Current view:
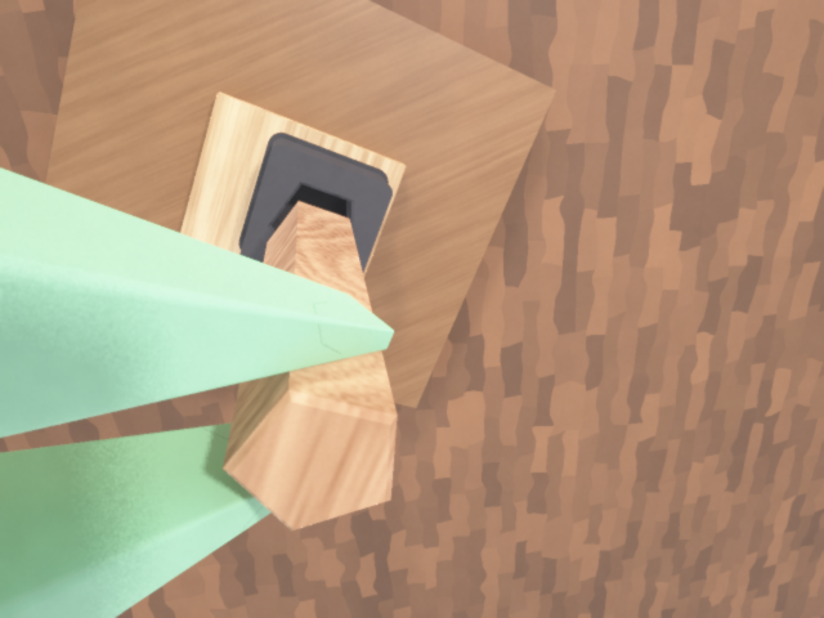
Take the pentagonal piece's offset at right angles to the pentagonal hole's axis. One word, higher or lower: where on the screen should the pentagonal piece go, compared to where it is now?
lower
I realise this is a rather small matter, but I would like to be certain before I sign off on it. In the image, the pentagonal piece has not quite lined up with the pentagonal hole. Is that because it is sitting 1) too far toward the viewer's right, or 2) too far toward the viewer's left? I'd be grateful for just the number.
2
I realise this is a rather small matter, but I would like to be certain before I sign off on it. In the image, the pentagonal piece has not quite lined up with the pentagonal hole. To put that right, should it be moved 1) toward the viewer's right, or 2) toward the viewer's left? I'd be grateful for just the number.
1
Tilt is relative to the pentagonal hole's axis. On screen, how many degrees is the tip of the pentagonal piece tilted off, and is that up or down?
3°, up
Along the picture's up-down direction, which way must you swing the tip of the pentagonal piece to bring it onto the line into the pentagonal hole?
Downward
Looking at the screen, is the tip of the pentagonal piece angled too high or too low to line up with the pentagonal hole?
Too high
